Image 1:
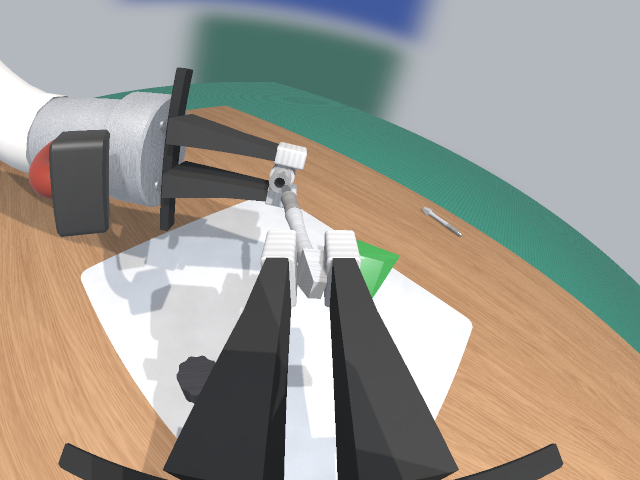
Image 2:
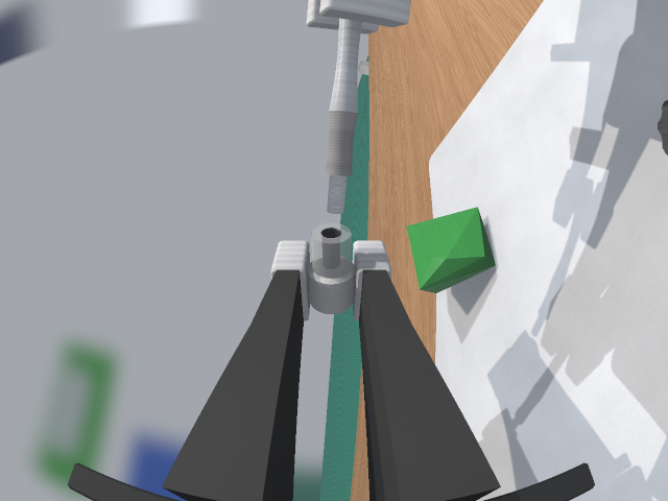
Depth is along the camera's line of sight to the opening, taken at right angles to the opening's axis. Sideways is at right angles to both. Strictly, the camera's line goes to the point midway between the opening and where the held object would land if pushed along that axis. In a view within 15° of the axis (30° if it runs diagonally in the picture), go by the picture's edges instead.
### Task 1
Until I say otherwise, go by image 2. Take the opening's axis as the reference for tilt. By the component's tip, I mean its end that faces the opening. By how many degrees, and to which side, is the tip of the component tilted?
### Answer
4.2° to the left
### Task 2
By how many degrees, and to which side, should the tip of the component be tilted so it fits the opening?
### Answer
4.2° to the right
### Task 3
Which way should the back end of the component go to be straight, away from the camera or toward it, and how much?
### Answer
Toward the camera, 13.3 degrees.
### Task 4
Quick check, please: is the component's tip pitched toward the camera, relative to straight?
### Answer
Yes
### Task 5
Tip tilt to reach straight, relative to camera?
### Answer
13.3° away from the camera.
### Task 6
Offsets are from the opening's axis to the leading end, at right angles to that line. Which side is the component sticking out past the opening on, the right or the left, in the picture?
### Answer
right
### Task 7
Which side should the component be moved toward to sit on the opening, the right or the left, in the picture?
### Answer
left
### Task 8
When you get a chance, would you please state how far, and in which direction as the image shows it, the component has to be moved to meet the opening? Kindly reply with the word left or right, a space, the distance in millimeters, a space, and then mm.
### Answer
left 1.0 mm
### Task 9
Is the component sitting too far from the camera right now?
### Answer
Yes
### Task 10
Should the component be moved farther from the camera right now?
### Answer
No
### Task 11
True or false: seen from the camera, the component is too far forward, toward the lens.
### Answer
False
